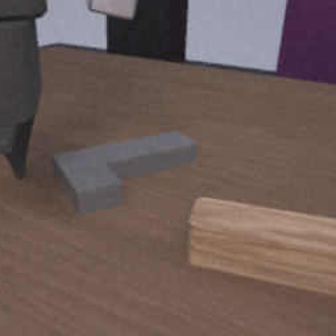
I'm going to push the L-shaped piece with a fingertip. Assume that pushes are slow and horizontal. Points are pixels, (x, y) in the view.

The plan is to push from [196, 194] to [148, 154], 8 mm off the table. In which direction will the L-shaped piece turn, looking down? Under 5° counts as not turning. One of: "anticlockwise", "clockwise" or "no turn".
anticlockwise
